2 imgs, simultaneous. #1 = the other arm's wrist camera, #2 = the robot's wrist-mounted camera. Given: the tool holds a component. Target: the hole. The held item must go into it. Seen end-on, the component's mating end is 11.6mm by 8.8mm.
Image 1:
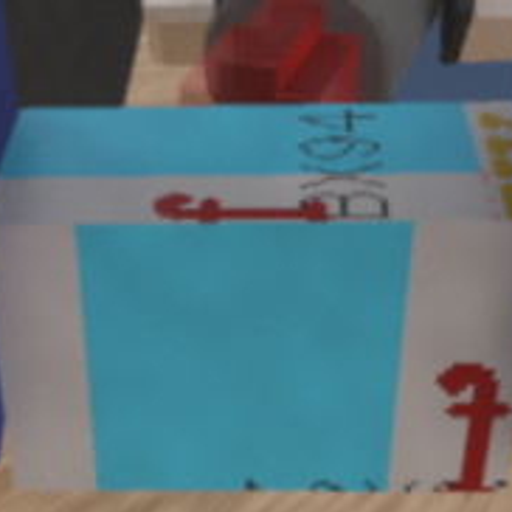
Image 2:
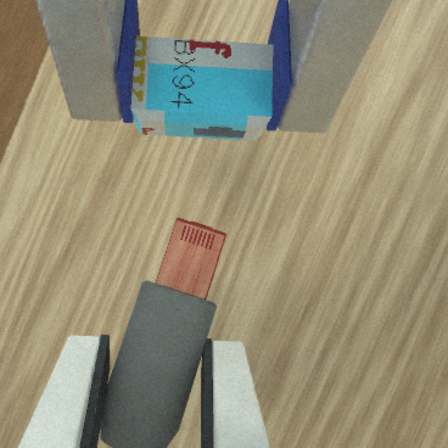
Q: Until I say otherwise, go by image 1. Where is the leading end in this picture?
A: [246, 135]
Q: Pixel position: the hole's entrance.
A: [196, 243]
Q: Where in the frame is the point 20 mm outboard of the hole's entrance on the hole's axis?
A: [207, 131]
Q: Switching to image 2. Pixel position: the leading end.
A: [201, 226]
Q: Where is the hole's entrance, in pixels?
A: [219, 133]
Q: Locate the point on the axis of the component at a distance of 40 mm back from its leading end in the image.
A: [142, 407]
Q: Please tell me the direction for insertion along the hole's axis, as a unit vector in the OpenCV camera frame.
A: [0.04, -0.98, 0.21]
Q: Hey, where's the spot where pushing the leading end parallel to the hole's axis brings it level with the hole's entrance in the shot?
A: [205, 133]
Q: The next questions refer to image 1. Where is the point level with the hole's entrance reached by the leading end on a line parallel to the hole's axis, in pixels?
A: [241, 257]
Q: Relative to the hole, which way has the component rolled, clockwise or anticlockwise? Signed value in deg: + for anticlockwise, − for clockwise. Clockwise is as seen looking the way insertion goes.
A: 0
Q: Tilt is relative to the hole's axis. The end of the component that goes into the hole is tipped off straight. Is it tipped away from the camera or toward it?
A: away
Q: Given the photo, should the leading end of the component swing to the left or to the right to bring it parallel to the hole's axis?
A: right
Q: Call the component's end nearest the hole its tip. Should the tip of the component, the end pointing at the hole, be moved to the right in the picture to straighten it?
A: Yes
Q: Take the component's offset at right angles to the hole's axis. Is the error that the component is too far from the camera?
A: Yes
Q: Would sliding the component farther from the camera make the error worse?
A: Yes
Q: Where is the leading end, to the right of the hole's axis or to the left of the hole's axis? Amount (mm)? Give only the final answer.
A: right, 3.2 mm
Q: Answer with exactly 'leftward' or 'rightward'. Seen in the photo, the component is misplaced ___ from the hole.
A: rightward
